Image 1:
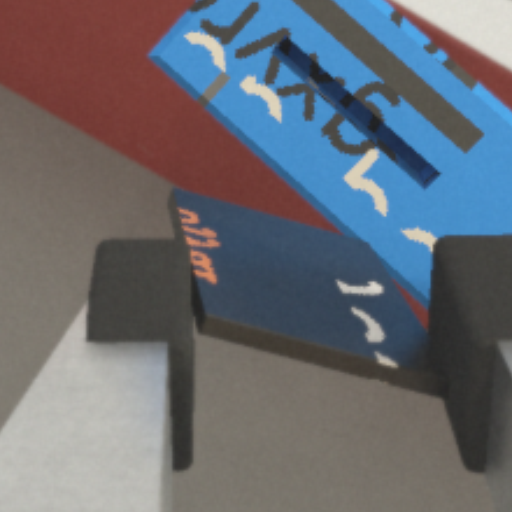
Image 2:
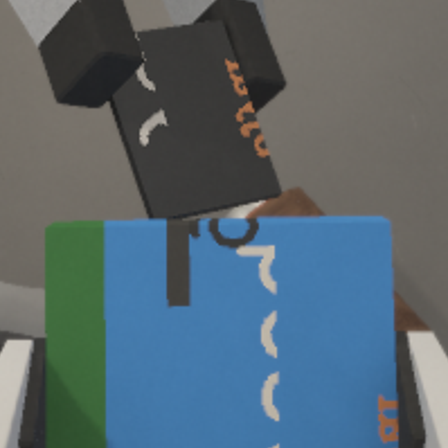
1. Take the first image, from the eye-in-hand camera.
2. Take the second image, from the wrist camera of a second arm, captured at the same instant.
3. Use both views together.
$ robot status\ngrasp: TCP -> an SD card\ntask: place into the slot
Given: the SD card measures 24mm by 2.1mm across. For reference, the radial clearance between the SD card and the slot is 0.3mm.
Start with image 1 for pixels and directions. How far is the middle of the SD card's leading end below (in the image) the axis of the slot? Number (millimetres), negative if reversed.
12
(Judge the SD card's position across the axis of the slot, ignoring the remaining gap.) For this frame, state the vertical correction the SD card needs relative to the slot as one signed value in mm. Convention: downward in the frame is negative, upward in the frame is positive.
+12 mm
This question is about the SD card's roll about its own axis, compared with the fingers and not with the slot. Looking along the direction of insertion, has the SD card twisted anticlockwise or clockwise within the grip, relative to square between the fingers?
clockwise
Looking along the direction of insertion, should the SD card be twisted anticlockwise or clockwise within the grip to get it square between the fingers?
anticlockwise
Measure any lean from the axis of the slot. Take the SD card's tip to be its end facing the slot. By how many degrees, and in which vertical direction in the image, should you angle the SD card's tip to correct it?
11° down
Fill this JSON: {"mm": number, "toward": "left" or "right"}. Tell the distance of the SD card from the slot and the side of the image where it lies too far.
{"mm": 10, "toward": "left"}
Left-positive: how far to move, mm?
-10 mm
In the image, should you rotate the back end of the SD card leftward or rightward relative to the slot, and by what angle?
Leftward, 14°
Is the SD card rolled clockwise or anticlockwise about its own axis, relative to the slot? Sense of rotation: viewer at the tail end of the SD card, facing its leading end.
Anticlockwise
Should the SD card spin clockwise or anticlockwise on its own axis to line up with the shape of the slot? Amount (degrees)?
23° clockwise
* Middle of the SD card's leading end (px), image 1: [268, 222]
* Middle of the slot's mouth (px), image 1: [354, 112]
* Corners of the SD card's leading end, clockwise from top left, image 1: [172, 185], [367, 241], [361, 257], [166, 202]
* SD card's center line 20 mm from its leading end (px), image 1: [302, 298]
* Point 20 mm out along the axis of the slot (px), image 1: [355, 131]
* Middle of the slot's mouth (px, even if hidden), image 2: [224, 237]
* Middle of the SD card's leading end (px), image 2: [218, 209]
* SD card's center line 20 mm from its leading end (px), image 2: [179, 97]
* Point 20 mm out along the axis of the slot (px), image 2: [221, 108]
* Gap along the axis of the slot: 8 mm
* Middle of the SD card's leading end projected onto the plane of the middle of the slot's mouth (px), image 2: [219, 259]
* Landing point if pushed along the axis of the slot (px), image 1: [272, 208]
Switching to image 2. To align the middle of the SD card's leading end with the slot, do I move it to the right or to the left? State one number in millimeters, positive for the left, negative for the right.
-1
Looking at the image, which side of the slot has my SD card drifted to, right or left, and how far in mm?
Left, 1 mm
